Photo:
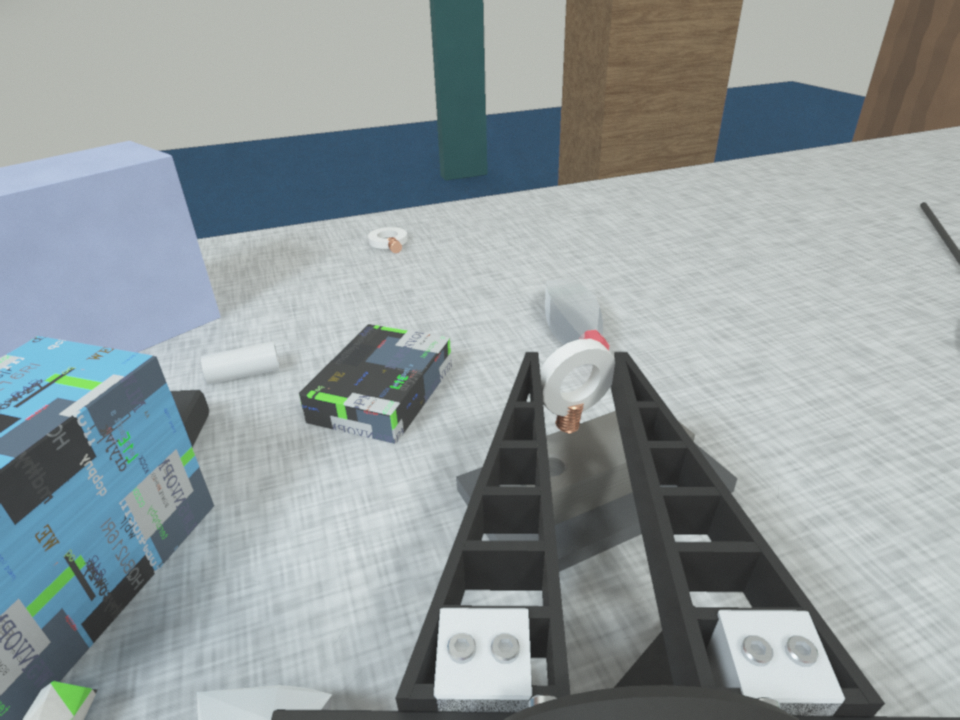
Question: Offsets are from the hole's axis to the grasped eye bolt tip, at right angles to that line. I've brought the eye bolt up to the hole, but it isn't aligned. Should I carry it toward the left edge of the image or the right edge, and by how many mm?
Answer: The left edge, 4 mm
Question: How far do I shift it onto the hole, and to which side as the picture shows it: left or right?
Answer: 4 mm to the left
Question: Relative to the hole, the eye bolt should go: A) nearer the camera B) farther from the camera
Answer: A
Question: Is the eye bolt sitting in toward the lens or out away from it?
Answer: out
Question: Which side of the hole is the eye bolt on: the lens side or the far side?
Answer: the far side
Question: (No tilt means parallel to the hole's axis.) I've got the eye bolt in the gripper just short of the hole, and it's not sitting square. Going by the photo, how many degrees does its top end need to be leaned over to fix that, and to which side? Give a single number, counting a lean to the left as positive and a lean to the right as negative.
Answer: 6°
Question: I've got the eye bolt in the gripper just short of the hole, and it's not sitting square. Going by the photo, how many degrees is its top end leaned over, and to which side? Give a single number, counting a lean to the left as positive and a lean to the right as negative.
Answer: -6°
